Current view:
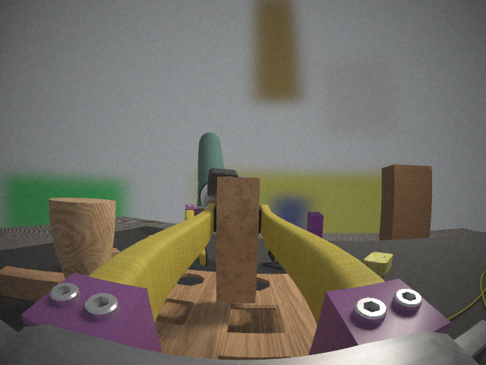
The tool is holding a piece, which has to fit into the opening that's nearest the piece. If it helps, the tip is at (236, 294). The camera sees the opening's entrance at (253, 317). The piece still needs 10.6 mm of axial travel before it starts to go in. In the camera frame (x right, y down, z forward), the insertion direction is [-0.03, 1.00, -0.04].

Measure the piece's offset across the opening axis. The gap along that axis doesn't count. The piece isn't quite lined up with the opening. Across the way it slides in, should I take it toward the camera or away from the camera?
toward
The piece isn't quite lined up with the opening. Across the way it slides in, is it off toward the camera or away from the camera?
away
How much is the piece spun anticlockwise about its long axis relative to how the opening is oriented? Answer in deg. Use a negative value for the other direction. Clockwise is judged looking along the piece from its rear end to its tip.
+3
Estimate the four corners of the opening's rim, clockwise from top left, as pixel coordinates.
(230, 305), (275, 306), (281, 330), (226, 330)
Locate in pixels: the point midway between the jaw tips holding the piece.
(237, 214)
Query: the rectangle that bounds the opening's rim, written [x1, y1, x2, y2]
[226, 305, 281, 330]
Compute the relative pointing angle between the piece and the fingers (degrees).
99
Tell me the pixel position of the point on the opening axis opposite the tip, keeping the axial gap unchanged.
(254, 303)
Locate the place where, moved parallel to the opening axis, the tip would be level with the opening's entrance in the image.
(235, 308)
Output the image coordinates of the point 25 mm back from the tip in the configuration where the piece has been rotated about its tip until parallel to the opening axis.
(236, 258)
